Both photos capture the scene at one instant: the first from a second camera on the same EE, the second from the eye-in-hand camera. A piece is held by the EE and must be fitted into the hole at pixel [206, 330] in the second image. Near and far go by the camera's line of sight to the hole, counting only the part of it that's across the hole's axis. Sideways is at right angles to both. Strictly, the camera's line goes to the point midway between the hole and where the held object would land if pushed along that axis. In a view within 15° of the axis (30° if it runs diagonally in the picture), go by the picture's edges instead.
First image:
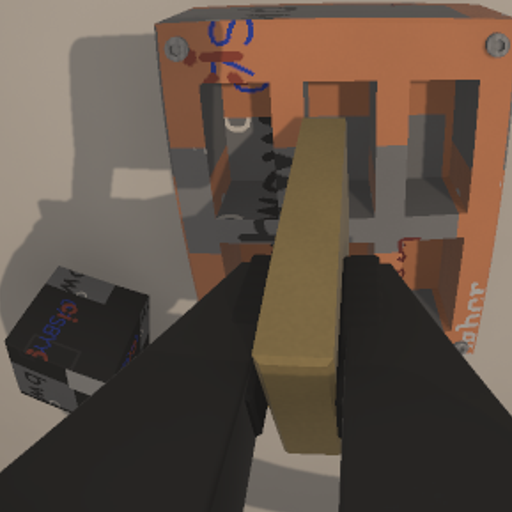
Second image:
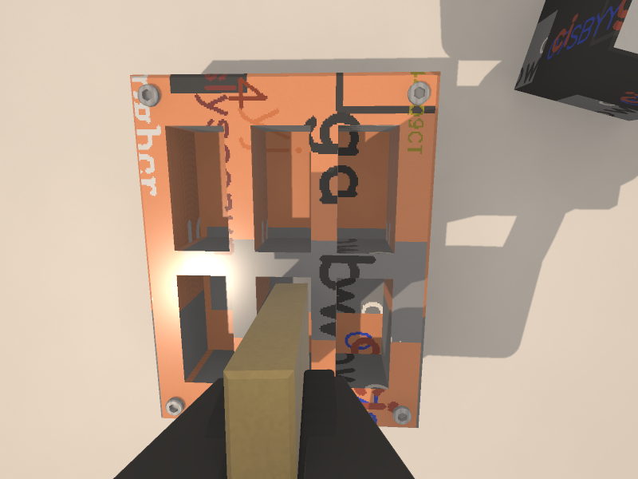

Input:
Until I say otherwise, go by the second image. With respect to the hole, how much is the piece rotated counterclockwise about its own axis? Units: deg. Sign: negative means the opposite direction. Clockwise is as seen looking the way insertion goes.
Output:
1

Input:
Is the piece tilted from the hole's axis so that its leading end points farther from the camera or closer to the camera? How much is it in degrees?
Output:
farther, 8°

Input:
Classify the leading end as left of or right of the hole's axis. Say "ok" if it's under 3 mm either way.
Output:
right

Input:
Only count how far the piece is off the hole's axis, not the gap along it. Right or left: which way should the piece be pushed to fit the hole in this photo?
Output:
It should be pushed to the left.

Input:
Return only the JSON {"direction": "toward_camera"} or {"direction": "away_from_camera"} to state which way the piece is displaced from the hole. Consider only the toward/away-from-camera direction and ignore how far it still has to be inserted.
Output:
{"direction": "toward_camera"}

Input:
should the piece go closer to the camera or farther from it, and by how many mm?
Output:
farther from the camera, 14.6 mm
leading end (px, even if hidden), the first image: [327, 171]
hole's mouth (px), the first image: [441, 151]
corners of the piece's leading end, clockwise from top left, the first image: [306, 119], [342, 119], [346, 216], [314, 216]
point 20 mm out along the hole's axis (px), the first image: [463, 193]
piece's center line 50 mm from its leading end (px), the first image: [308, 364]
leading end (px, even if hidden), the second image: [293, 330]
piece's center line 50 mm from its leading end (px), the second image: [269, 436]
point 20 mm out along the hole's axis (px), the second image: [178, 366]
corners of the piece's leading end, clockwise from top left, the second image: [278, 285], [305, 285], [307, 374], [280, 374]
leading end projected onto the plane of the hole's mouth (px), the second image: [294, 325]
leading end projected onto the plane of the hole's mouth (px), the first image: [327, 164]

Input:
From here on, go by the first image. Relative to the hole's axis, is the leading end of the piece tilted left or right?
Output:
right

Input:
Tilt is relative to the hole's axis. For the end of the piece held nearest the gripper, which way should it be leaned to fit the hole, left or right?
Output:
right
